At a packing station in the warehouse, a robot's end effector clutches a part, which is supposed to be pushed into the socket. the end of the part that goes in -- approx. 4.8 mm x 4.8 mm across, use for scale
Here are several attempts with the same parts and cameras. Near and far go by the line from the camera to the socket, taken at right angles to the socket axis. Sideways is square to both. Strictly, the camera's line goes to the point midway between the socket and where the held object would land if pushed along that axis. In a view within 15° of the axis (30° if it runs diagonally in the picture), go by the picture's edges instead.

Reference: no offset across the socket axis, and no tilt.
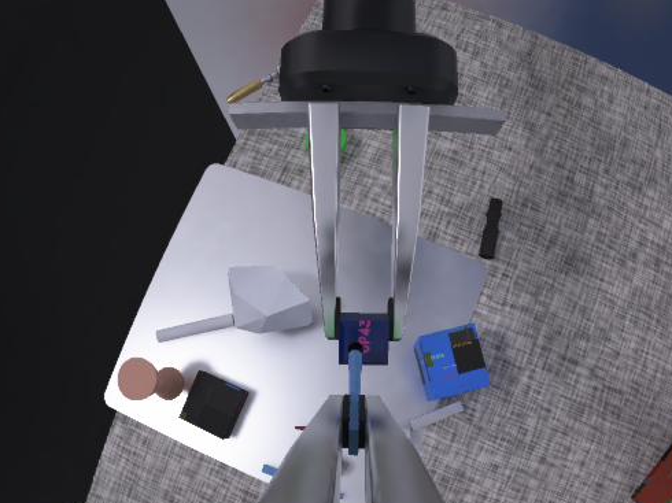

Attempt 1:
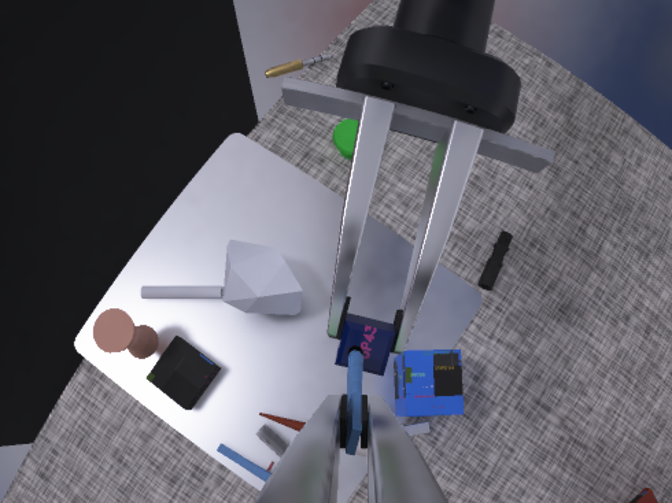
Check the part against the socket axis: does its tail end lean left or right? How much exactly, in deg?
0°
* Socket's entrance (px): [355, 353]
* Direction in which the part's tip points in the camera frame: [0.01, -0.32, 0.95]

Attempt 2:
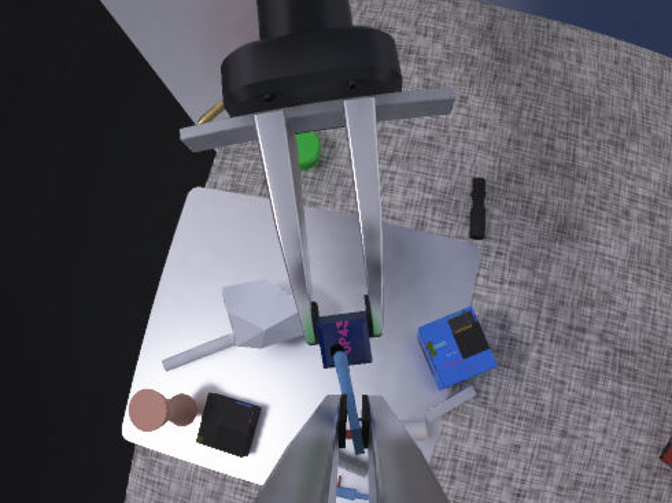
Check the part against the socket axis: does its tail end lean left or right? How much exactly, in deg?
Right, 5°
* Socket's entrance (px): [337, 351]
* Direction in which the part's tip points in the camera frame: [-0.09, -0.31, 0.95]

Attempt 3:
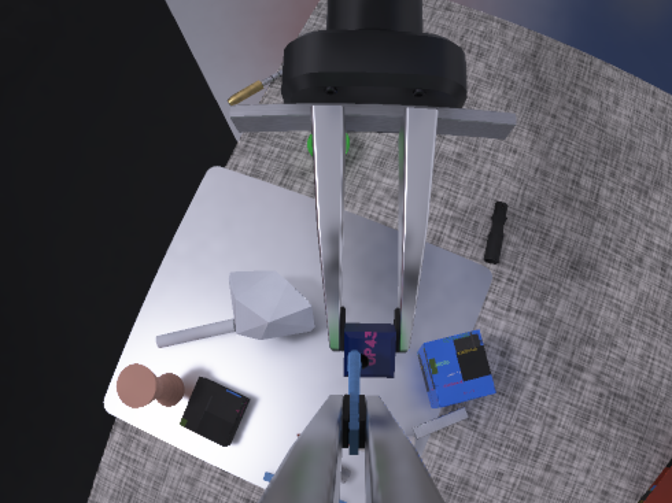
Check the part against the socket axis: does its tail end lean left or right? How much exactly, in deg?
0°
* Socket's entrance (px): [360, 361]
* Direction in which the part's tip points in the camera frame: [0.00, -0.32, 0.95]

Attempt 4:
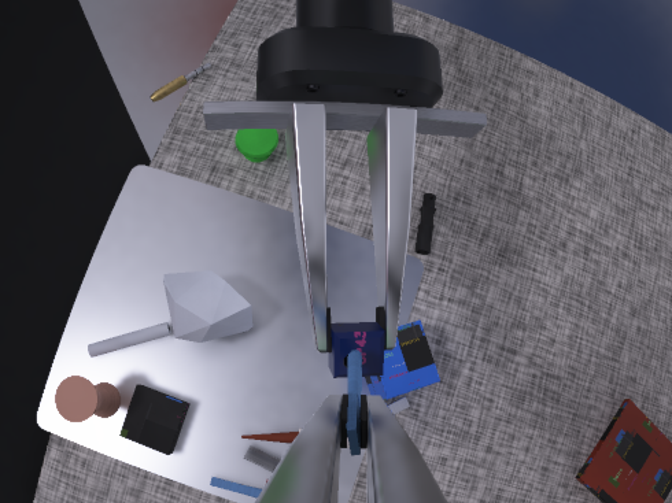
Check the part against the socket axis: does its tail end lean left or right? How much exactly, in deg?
Left, 9°
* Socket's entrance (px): [351, 361]
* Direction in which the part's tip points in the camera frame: [0.01, -0.32, 0.95]

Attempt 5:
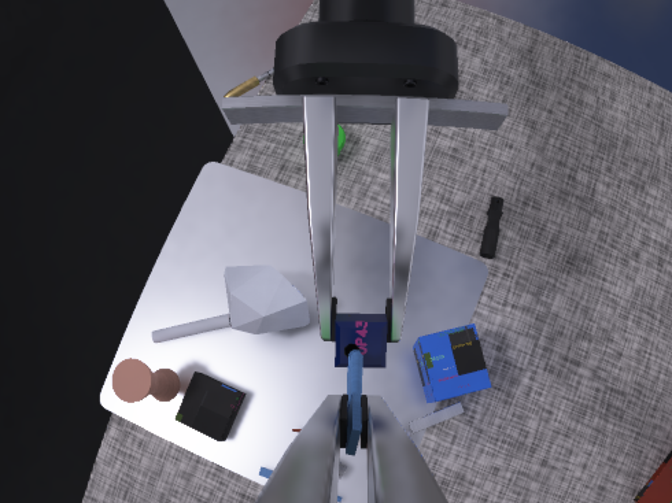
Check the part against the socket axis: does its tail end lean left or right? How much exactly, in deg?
0°
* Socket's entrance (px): [352, 351]
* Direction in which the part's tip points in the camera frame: [0.01, -0.32, 0.95]

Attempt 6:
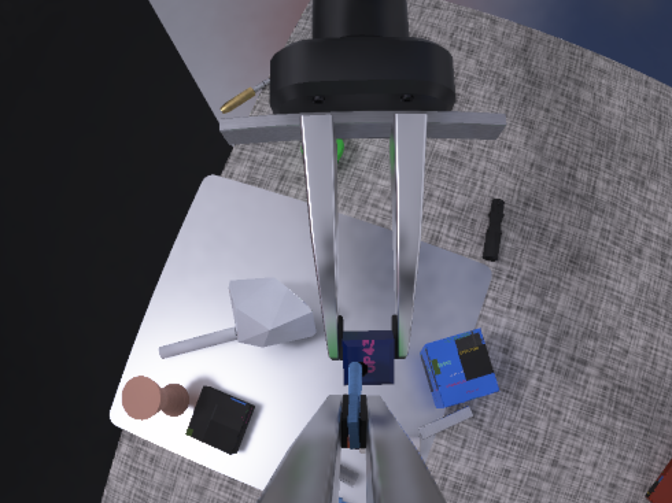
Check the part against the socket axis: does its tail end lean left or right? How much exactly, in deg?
0°
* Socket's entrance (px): [360, 369]
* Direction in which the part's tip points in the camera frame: [0.01, -0.23, 0.97]
